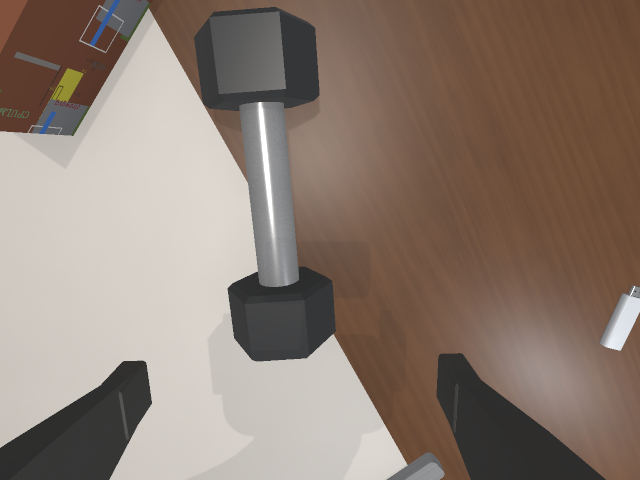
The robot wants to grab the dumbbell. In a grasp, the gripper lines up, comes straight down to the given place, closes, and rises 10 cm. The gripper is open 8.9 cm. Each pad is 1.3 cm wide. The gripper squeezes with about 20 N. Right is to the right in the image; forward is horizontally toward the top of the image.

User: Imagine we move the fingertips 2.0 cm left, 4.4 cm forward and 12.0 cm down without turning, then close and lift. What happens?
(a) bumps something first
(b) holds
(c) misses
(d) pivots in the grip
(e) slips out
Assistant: b

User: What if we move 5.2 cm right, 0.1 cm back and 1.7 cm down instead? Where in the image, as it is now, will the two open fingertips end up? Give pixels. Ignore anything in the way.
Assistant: (317, 356) and (569, 351)

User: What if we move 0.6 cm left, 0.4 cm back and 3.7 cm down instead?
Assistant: (175, 338) and (394, 333)
